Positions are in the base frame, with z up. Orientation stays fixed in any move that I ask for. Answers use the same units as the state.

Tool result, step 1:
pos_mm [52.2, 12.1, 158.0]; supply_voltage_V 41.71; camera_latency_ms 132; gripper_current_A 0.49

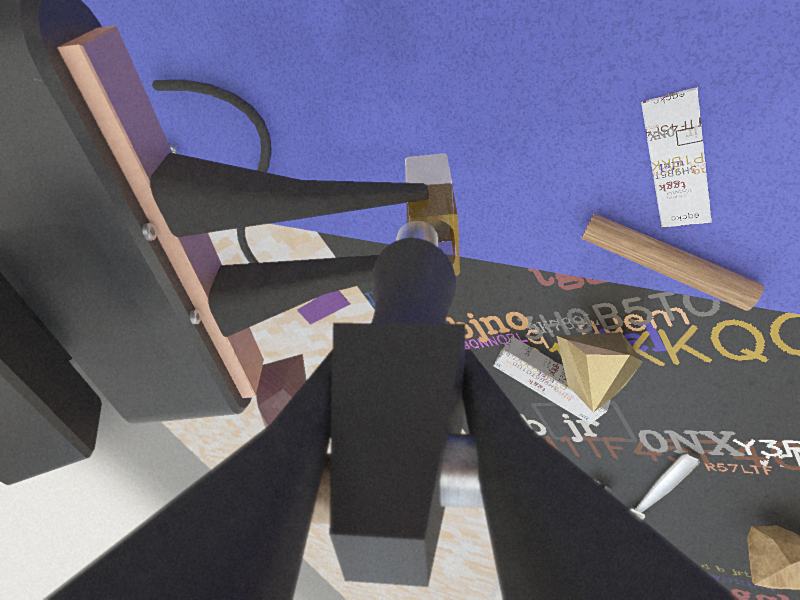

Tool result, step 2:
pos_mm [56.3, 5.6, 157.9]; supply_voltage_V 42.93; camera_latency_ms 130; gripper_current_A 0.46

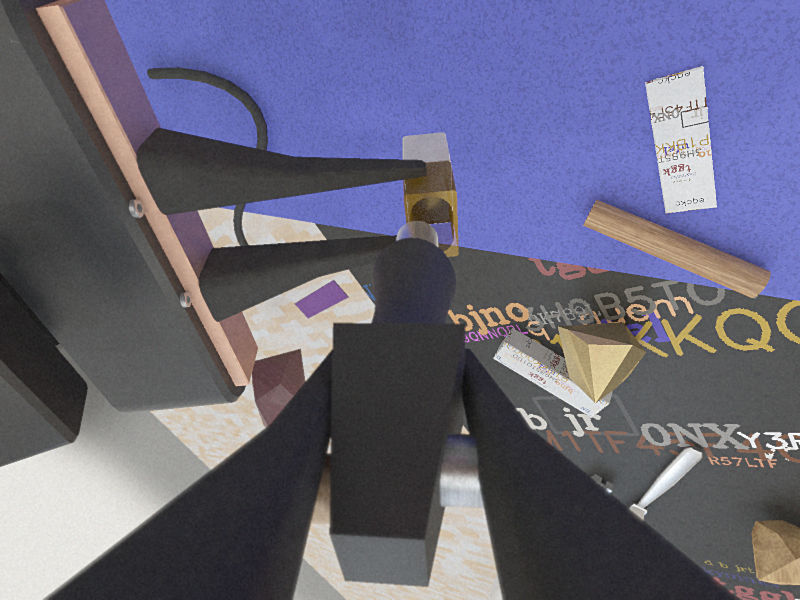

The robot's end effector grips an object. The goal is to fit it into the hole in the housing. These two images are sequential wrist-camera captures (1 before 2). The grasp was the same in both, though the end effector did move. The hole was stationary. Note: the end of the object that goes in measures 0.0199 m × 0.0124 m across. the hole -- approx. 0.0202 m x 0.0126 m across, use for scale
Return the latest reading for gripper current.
0.46 A

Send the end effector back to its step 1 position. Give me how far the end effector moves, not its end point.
[-4.1, 6.5, 0.1]

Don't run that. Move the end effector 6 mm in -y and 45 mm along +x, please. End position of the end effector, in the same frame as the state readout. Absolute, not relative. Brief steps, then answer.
Now at [56.3, 5.6, 157.9]
Move by [45.0, -6.0, 0.0]
x: 56.3 + 45.0 = 101.3
y: 5.6 - 6.0 = -0.4
z: 157.9 + 0.0 = 157.9
Answer: [101.3, -0.4, 157.9]
